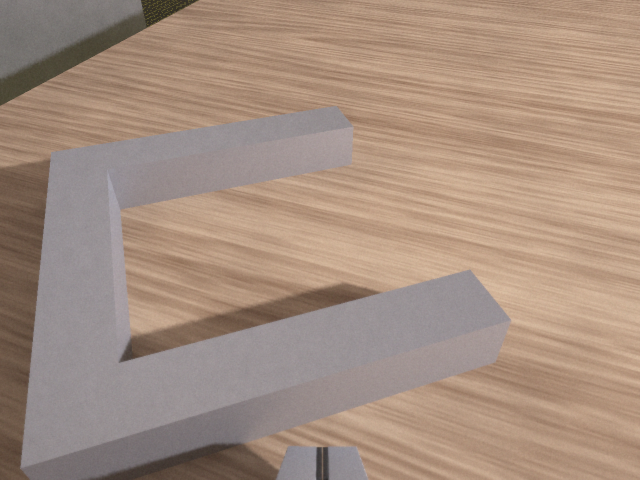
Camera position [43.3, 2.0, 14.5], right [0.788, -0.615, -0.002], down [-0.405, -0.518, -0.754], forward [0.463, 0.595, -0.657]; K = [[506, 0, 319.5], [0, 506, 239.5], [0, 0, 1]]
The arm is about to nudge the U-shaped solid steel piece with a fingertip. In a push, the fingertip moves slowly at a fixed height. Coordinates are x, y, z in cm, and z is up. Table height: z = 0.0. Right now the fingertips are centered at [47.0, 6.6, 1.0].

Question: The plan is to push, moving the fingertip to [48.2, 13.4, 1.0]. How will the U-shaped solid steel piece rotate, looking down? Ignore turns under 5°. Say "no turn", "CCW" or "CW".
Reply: no turn

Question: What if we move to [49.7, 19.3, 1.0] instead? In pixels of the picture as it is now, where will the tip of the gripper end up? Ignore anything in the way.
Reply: [192, 209]

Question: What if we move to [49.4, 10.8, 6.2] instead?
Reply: [297, 210]
